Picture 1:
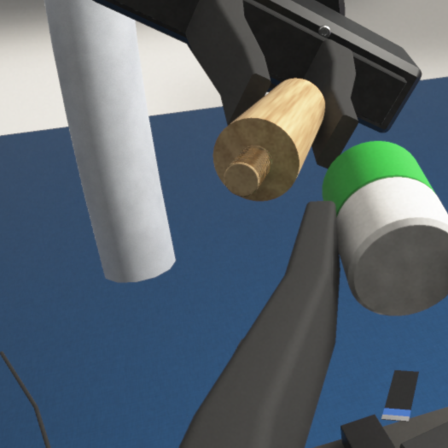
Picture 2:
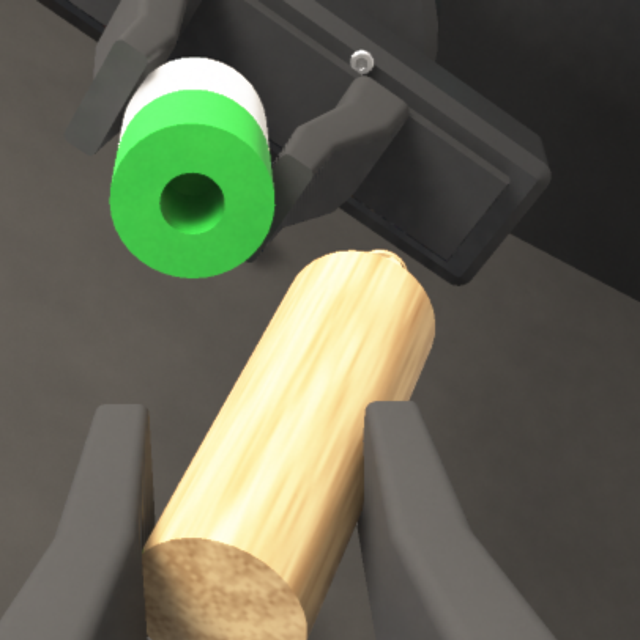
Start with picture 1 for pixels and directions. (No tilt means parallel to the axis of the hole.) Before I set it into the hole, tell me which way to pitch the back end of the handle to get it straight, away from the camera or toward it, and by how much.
Toward the camera by 14°
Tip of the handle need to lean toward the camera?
No
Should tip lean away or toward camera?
away
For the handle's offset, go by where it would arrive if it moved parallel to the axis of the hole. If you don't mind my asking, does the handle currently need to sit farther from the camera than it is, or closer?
farther
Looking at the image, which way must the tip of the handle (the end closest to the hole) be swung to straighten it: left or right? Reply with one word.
right
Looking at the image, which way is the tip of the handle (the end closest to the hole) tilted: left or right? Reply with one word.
left
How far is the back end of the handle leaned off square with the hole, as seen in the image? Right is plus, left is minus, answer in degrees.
13°
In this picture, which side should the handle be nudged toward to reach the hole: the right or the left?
It should be nudged toward the right.
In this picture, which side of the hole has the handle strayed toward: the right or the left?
It has strayed toward the left.
